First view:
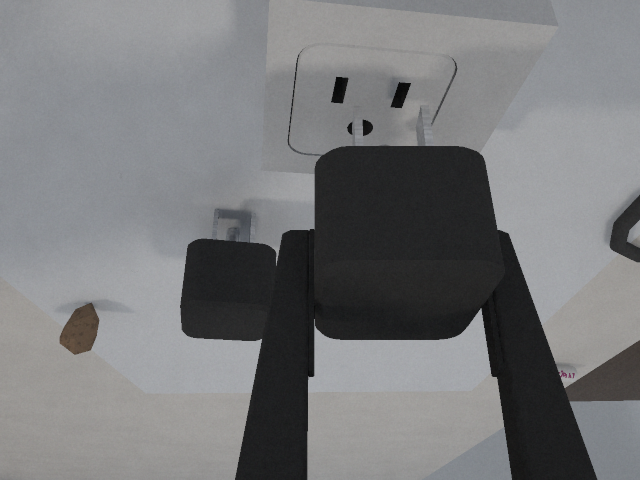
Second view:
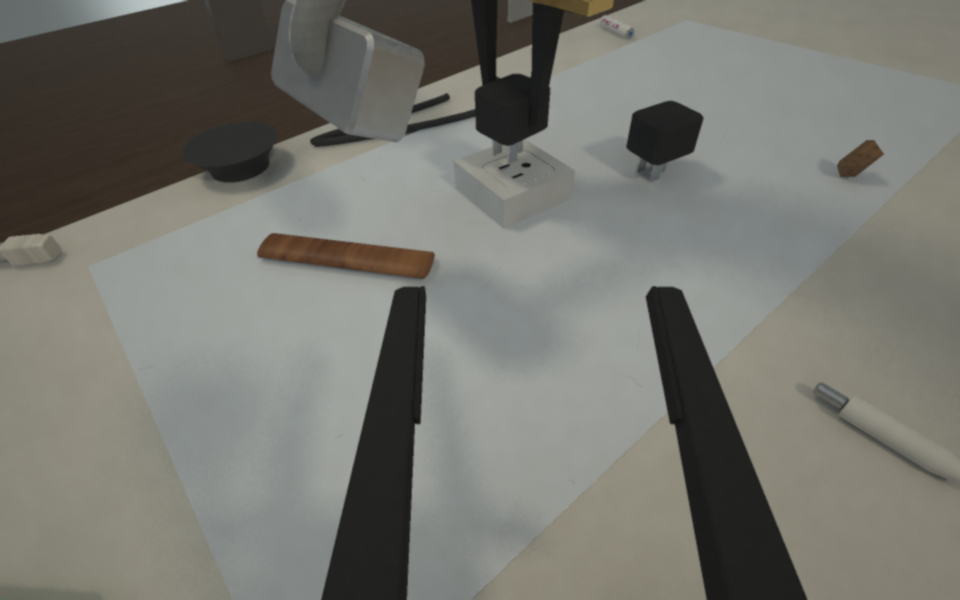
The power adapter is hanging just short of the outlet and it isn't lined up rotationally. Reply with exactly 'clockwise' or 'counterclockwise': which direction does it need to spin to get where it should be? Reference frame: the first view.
clockwise
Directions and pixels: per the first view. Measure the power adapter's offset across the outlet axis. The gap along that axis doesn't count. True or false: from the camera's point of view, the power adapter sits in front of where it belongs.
True
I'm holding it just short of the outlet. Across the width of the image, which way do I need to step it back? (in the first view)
To the left.
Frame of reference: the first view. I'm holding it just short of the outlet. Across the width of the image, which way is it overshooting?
To the right.
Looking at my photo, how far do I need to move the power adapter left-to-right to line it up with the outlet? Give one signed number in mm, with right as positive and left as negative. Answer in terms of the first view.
-4 mm
